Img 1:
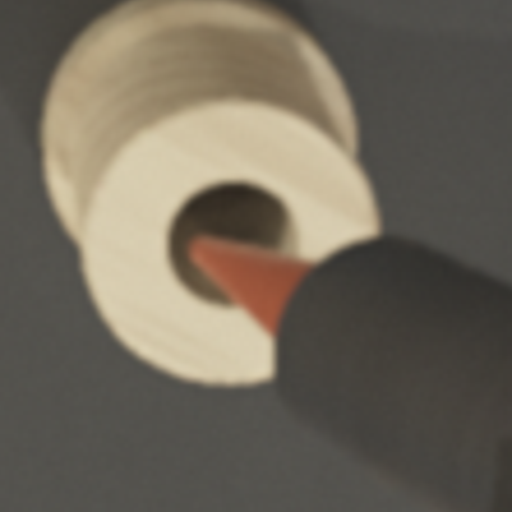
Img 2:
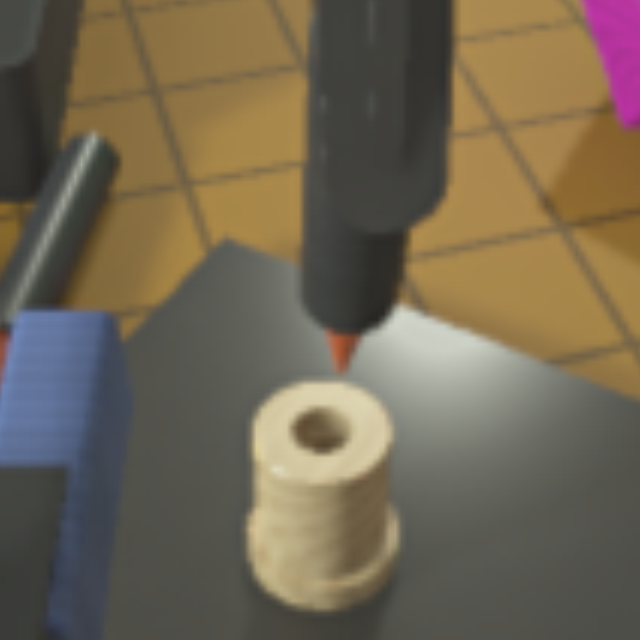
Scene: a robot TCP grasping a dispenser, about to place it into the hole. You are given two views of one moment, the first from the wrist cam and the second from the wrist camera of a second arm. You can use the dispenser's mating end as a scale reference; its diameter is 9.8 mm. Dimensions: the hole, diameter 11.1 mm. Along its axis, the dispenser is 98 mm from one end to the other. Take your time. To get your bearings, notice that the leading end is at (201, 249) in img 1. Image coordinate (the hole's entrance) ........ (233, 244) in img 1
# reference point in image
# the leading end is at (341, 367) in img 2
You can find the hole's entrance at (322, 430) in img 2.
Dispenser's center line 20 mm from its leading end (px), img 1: (315, 312)
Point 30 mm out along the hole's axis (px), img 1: (272, 362)
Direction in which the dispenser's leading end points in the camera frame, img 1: [-0.53, -0.27, 0.81]
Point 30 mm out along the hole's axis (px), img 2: (321, 308)
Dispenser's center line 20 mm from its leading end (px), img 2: (347, 316)
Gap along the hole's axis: 12.2 mm
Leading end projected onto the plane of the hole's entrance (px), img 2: (341, 414)
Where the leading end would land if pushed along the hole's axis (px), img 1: (189, 205)
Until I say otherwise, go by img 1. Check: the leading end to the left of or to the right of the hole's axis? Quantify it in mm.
2.5 mm left
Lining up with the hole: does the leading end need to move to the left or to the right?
Right
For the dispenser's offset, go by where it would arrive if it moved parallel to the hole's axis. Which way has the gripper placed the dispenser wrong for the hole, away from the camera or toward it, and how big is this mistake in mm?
Toward the camera, 4.2 mm.
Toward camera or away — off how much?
4.2 mm toward the camera.
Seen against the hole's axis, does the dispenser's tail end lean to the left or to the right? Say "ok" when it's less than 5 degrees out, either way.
Right
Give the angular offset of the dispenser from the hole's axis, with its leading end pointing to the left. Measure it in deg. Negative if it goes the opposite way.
+19
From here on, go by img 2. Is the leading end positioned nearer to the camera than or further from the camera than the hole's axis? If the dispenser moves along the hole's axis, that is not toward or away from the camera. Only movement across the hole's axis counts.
Further
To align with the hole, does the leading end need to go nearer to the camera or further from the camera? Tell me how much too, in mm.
3.6 mm nearer
